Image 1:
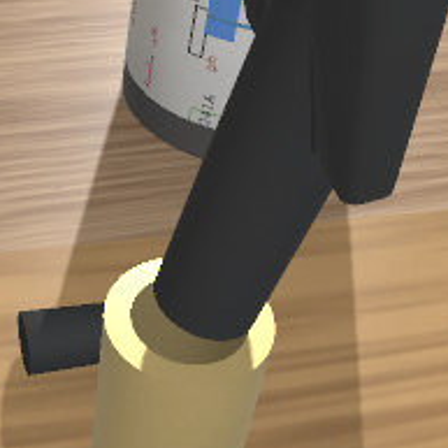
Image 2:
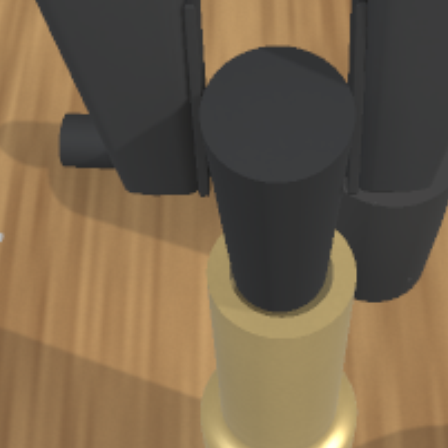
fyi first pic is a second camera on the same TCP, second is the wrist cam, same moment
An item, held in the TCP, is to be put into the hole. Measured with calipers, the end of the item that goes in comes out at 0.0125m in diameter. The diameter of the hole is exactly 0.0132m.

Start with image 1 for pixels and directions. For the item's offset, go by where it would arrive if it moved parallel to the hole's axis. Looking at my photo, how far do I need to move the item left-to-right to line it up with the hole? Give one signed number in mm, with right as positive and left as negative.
-1.2 mm
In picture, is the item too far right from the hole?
Yes
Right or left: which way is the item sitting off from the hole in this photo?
right
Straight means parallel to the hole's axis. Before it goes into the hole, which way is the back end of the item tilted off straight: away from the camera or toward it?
The back end is tilted 4° away from the camera.
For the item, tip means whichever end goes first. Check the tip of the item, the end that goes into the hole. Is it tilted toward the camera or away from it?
Toward the camera
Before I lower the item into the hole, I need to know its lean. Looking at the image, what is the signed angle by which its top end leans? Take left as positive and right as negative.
-11°
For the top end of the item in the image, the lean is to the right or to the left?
right
